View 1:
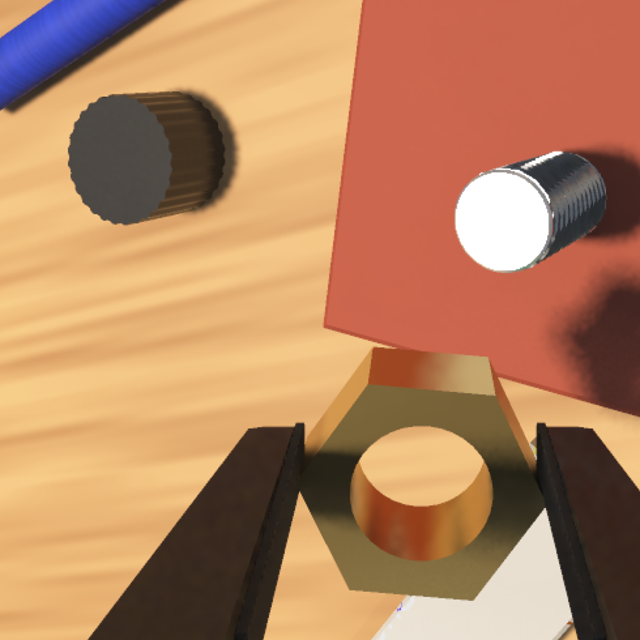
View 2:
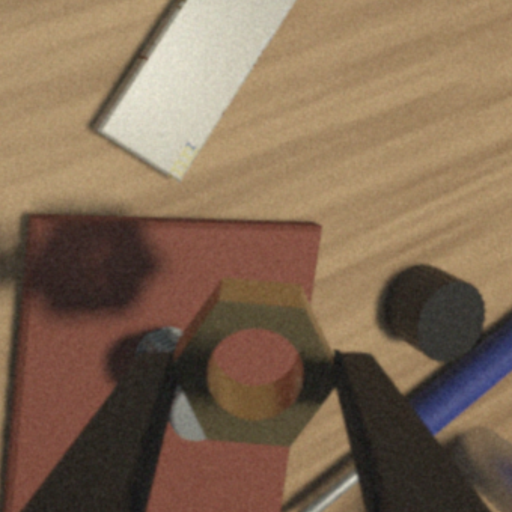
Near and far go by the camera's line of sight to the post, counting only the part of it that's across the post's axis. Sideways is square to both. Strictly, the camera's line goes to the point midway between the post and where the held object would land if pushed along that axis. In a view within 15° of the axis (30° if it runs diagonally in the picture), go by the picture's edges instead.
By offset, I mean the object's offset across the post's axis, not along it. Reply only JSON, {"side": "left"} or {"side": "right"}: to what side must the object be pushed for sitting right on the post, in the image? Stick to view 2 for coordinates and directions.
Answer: {"side": "left"}
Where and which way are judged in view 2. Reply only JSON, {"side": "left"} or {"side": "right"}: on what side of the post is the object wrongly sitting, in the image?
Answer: {"side": "right"}
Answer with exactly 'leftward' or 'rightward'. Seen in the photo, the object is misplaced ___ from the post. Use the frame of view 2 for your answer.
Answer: rightward
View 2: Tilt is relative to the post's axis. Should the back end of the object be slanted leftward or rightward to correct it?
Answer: It should be slanted rightward.
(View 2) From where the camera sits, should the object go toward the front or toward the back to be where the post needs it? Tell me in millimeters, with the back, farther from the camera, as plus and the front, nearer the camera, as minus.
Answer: +15 mm
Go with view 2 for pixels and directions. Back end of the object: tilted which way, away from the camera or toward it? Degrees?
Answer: Toward the camera, 17°
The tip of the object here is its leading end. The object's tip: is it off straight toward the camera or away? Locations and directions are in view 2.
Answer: Away, by 17°.
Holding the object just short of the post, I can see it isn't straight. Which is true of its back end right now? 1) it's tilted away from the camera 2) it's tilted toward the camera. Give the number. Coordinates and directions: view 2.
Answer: 2
